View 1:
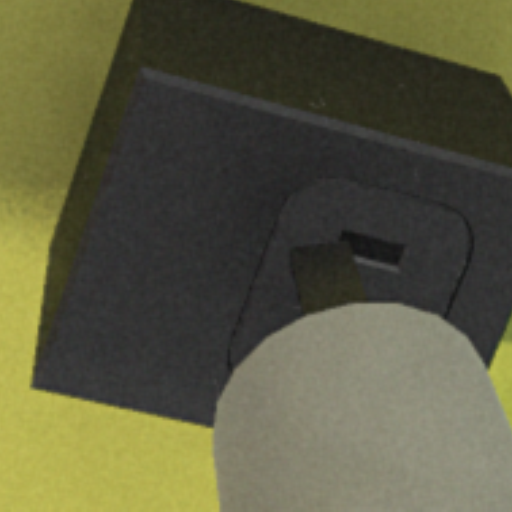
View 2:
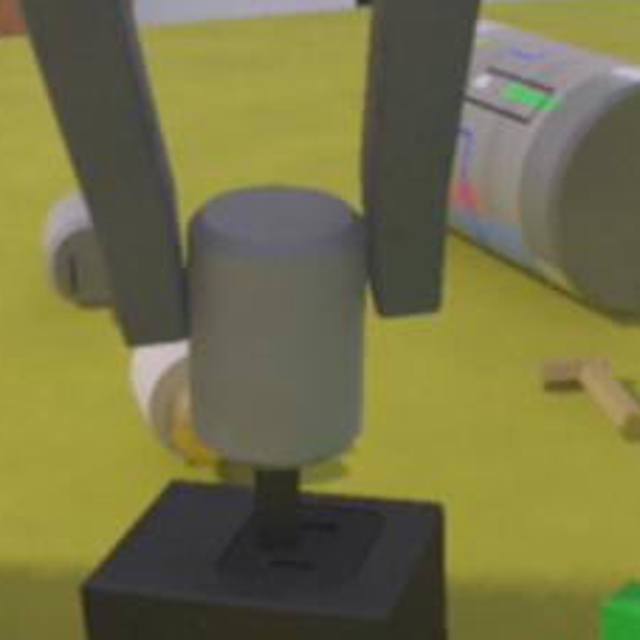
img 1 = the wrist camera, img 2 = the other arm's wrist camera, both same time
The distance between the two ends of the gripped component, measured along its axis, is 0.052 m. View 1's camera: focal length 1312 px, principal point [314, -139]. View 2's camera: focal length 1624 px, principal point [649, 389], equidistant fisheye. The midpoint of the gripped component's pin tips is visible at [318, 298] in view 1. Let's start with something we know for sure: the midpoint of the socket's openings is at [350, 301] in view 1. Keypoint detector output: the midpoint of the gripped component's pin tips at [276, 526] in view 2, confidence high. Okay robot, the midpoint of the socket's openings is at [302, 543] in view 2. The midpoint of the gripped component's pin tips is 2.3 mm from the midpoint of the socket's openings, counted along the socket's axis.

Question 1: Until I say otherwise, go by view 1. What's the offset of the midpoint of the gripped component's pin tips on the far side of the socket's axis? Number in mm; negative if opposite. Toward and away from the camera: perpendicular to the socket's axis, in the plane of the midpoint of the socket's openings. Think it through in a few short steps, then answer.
View 1: tip at [318, 298], socket at [350, 301]
View 2: tip at [276, 526], socket at [302, 543]
Let g be the gap along the axis, d the offset away from view 1's camera, and s the offset to the right in view 1
s ≈ -3.2 mm
In view 1 it looks -1.1 mm out along the axis: 0.56 g + 0.83 d + 0.02 s = -1.1
In view 2 it looks 2.9 mm out along the axis: 0.89 g - 0.44 d + 0.1 s = 2.9
Solving: g = 2.3 mm, d = -2.8 mm
Answer: -2.8
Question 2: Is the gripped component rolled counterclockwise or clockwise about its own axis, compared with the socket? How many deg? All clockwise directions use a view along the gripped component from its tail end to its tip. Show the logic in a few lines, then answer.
Across its tip, its midline runs from [289, 302] to [348, 295]
Matched to the socket, that would run from [291, 293] to [346, 304]
So it's rolled about 21° counterclockwise
Answer: counterclockwise, 21 degrees
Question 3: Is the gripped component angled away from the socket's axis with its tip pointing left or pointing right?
left
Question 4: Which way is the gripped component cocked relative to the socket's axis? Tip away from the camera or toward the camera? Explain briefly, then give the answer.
If it were straight, the gripped component would be seen about 34° from end-on
It's seen about 39° from end-on
Its tail end leans 39 - 34 = 5° away from the camera, so its tip points toward the camera
Answer: toward
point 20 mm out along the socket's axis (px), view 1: [382, 424]
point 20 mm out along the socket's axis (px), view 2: [295, 424]
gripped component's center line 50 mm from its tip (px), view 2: [277, 222]
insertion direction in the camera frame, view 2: [-0.03, 0.93, 0.37]
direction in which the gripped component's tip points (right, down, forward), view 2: [-0.10, 0.90, 0.43]
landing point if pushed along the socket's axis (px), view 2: [277, 538]
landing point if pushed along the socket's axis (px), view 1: [316, 286]
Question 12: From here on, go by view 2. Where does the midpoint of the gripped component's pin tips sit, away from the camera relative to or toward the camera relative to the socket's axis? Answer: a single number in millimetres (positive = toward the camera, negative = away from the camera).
-2.1
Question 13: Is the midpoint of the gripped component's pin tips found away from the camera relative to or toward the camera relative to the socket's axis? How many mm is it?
away, 2.1 mm
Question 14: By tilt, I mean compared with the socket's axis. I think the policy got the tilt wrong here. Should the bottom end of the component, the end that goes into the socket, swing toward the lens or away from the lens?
toward
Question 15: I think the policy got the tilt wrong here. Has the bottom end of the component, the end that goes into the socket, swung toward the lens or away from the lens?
away
